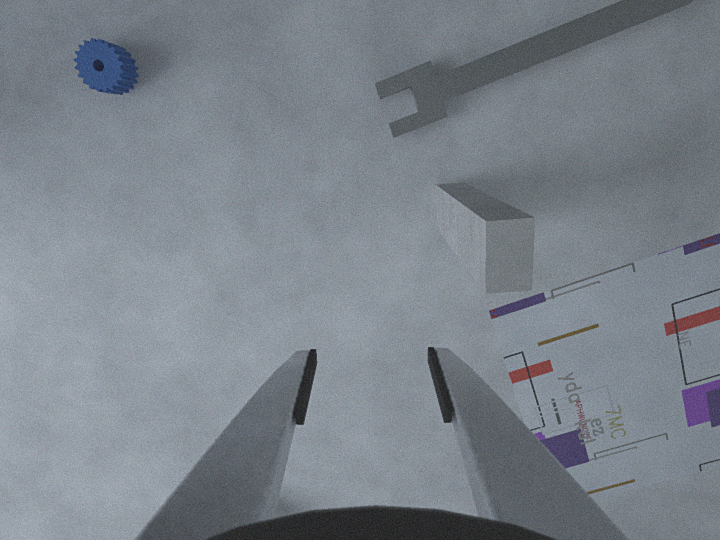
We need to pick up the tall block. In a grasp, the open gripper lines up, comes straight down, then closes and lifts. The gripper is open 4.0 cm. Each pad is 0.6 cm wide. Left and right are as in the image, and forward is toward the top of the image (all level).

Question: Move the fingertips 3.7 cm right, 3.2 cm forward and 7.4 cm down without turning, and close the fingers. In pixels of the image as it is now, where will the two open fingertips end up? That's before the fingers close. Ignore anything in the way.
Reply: (405, 226) and (484, 224)

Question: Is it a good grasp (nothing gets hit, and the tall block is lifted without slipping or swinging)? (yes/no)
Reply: no
